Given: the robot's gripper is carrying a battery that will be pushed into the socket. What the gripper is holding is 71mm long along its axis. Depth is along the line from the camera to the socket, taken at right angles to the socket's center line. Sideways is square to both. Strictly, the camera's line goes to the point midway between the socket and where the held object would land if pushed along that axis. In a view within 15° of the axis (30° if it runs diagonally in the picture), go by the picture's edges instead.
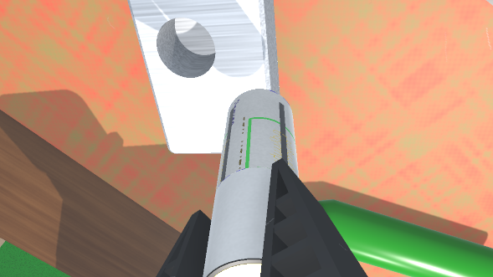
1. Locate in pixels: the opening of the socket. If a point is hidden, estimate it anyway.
[185, 49]
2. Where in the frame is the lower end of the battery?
[260, 118]
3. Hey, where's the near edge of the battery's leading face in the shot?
[275, 91]
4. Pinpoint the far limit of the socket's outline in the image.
[175, 74]
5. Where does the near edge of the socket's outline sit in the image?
[196, 21]
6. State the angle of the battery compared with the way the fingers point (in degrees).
3 degrees
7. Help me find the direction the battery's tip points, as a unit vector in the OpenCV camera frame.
[0.02, -0.64, 0.76]
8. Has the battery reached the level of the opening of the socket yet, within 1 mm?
No
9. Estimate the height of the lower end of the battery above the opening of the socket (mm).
29.0 mm
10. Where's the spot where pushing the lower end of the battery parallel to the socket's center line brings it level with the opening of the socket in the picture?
[270, 80]
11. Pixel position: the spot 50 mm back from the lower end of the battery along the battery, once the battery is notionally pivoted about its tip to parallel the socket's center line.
[230, 225]
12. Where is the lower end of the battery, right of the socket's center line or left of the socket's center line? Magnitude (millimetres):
Right, 32.5 mm
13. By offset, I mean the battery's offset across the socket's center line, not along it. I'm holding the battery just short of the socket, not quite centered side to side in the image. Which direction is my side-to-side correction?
Leftward.
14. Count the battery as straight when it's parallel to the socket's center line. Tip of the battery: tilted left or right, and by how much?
Left by 6°
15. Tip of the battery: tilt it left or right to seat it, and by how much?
Right by 6°
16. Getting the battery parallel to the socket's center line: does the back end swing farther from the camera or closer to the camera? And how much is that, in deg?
Farther, 4 degrees
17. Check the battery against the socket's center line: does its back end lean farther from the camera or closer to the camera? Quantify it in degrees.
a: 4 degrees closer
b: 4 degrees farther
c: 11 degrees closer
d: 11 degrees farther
a
